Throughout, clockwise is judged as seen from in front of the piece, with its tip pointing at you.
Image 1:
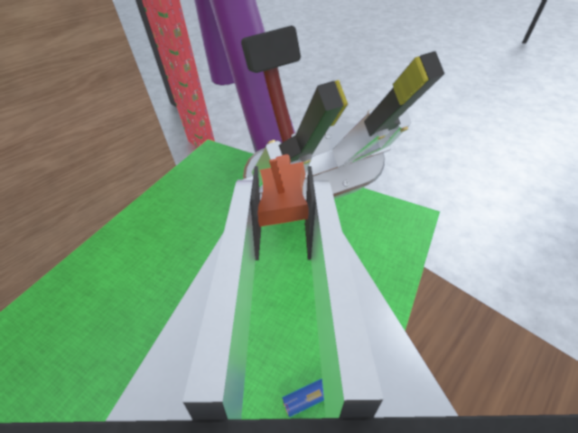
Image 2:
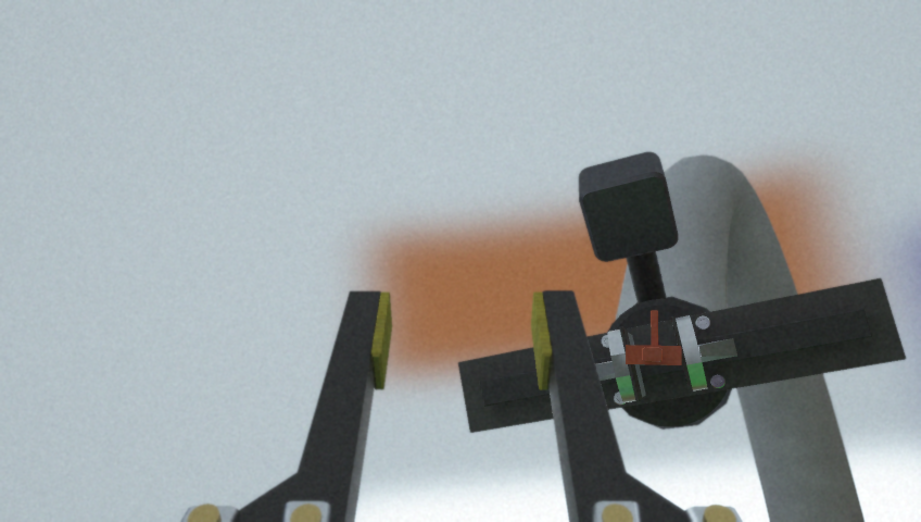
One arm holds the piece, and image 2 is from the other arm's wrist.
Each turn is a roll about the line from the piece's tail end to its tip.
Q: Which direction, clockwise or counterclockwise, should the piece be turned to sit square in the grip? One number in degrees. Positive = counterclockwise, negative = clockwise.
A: 12
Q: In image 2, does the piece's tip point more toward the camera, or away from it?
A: toward
